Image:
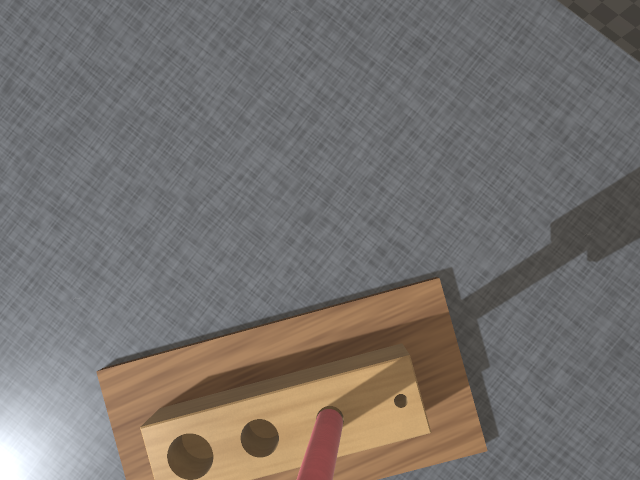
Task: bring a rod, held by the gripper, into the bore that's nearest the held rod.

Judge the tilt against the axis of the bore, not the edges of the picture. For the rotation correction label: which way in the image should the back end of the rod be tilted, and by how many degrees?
Right, 6°

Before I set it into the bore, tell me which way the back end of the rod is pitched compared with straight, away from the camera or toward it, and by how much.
Away from the camera by 2°
